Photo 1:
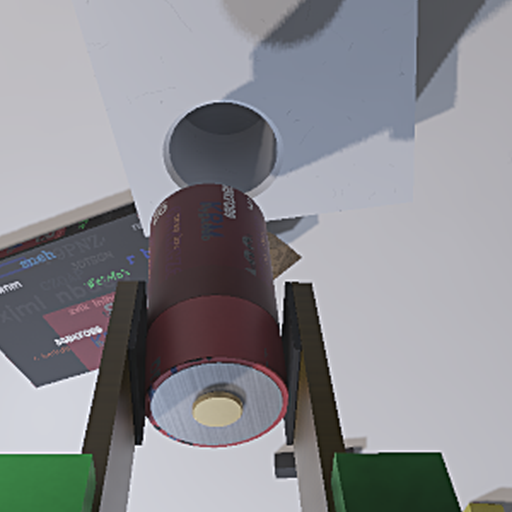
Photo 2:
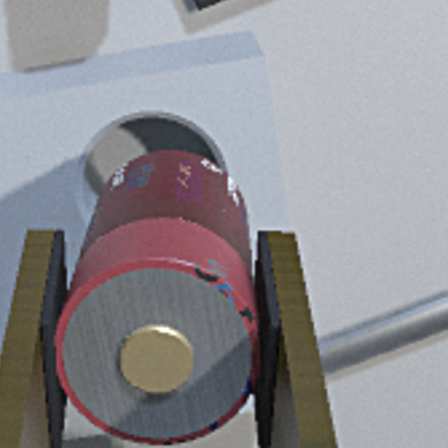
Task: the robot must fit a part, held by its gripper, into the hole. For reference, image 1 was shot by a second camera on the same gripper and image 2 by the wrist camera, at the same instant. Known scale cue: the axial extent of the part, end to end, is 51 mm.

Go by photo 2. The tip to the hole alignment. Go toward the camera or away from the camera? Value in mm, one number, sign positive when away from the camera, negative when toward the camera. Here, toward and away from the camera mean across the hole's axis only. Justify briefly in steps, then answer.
Photo 2: tip at [170, 224], hole at [151, 186]
Photo 1: tip at [208, 231], hole at [223, 155]
Let g be the gap along the axis, d the offset away from photo 2's camera, and s the offset to the right in photo 2
s ≈ 3.5 mm
In photo 2 it looks 6.2 mm out along the axis: 0.29 g + 0.96 d - 0.03 s = 6.2
In photo 1 it looks 16.5 mm out along the axis: 0.54 g - 0.84 d - 0.02 s = 16.5
Solving: g = 27.8 mm, d = -1.8 mm
Answer: 1.8
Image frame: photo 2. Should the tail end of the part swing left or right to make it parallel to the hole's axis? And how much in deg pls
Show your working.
Tip at [170, 224]
50 mm back along its center line: [156, 357]
If it were straight, that would be at [173, 357]
The difference has a component of 16.8 px left
At about 8.1 px/mm, that's 16.8 / 8.1 = 2.1 mm
Its tail end leans asin(2.1 / 50) = 2° that way, so its tip points right
Answer: Right, 2°
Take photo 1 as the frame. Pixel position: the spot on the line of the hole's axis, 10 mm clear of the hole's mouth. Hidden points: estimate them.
[223, 178]
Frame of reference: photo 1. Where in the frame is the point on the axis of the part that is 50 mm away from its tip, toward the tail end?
[217, 406]
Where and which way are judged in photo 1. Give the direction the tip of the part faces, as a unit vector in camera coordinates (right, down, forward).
[-0.08, -0.73, 0.68]
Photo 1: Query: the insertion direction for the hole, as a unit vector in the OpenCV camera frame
[-0.03, -0.73, 0.69]
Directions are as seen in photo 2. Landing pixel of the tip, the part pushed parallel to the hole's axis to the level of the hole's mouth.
[169, 177]
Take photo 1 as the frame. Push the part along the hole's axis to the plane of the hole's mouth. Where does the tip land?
[209, 161]
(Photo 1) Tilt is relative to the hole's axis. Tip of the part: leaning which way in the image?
Left
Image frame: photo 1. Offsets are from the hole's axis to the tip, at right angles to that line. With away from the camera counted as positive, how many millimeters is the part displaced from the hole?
1.9 mm
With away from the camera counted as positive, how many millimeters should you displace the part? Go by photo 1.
-1.9 mm
